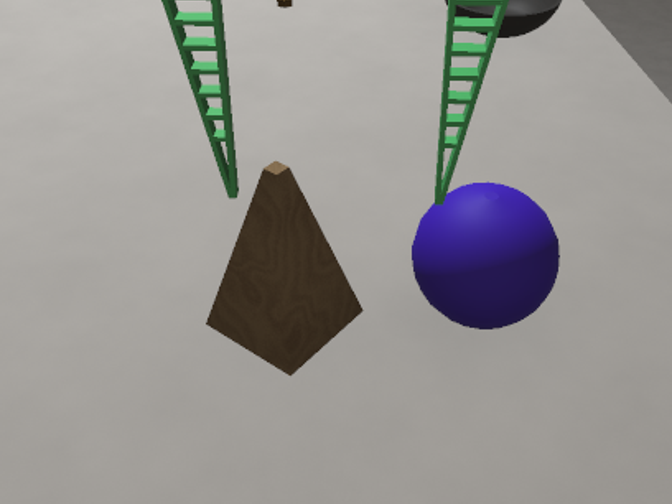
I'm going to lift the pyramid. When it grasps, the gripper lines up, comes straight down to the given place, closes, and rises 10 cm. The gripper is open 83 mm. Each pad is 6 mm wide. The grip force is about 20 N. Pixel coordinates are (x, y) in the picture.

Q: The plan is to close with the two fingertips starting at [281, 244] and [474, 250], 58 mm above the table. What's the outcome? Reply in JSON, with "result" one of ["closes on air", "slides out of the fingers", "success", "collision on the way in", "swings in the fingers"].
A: {"result": "collision on the way in"}
